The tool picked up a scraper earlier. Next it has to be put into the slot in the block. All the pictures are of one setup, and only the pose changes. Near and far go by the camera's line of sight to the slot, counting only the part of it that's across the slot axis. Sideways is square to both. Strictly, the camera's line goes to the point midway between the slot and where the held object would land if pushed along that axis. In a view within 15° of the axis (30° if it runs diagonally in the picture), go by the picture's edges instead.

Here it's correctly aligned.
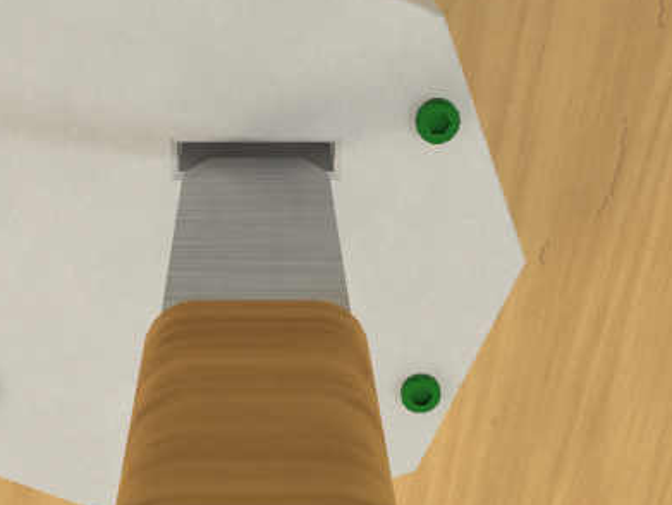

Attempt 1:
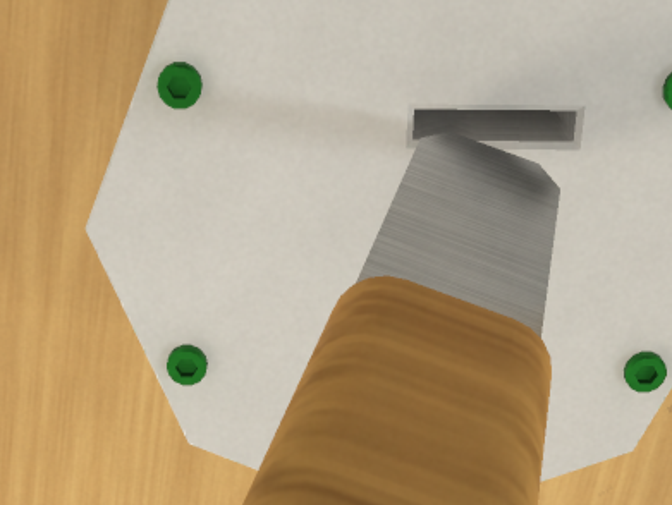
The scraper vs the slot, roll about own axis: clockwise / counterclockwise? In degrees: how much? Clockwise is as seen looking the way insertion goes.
clockwise, 17 deg

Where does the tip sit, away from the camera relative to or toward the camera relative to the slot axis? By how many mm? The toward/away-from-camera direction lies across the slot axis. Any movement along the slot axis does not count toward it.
away, 2.1 mm
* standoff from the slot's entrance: 1.7 mm

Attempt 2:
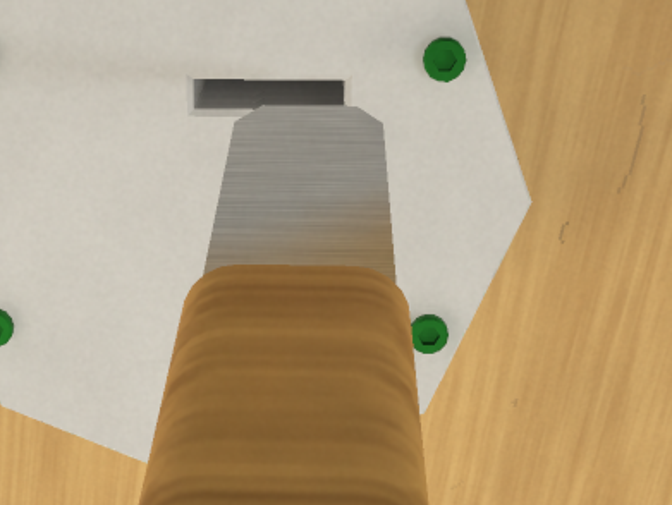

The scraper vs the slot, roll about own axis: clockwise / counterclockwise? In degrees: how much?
0 deg

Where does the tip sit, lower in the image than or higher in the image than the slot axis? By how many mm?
higher, 0.6 mm

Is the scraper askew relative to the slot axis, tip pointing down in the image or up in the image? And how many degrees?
up, 6 deg

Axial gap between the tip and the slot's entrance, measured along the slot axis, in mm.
Hard to tell when looking along the axis: probably 8 to 29 mm. A side view would help.

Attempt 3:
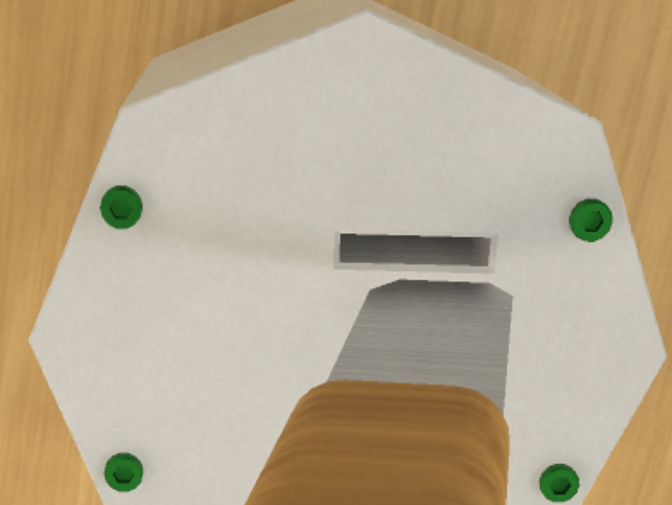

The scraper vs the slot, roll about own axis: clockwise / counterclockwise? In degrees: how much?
counterclockwise, 2 deg

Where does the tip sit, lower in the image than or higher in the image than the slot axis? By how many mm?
lower, 2.7 mm

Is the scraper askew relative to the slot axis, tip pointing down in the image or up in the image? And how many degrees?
0 deg

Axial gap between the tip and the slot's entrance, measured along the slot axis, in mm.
Hard to tell when looking along the axis: probably 3 to 23 mm. A side view would help.

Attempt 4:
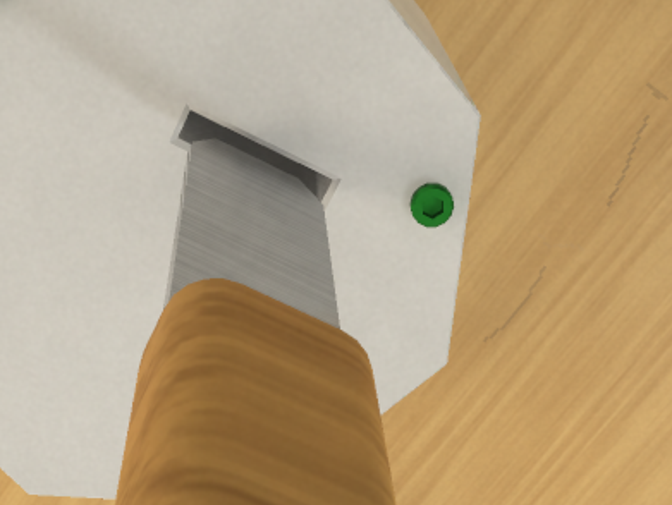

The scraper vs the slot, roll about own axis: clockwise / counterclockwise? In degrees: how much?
0 deg

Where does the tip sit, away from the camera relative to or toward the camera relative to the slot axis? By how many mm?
0.0 mm

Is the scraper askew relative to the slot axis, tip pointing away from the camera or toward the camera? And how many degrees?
0 deg
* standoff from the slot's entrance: 0.2 mm

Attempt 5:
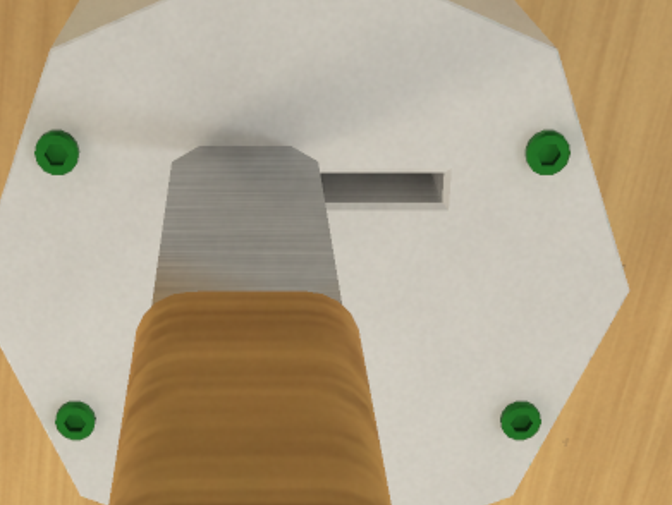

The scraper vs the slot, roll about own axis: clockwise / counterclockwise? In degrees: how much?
0 deg

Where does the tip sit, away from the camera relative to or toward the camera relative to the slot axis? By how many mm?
toward, 6.9 mm

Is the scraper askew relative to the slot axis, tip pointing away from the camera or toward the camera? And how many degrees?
toward, 1 deg
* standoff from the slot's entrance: 0.2 mm

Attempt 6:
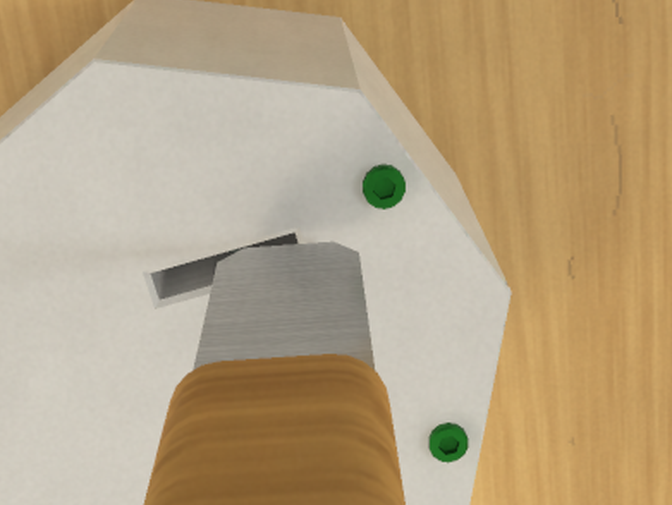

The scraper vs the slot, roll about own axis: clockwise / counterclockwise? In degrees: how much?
clockwise, 12 deg

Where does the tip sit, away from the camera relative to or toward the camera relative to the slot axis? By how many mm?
toward, 3.9 mm

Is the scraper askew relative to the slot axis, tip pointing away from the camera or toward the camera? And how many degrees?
away, 2 deg
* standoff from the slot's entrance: 2.6 mm

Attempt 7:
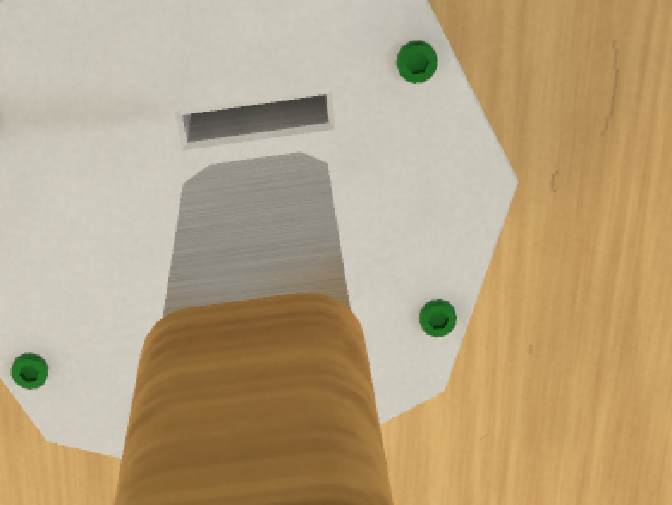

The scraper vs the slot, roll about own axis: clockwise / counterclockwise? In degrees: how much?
0 deg

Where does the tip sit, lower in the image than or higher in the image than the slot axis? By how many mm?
lower, 0.1 mm

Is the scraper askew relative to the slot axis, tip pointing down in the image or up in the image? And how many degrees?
0 deg

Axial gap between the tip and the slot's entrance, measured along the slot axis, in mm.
Hard to tell when looking along the axis: probably 16 to 38 mm. A side view would help.
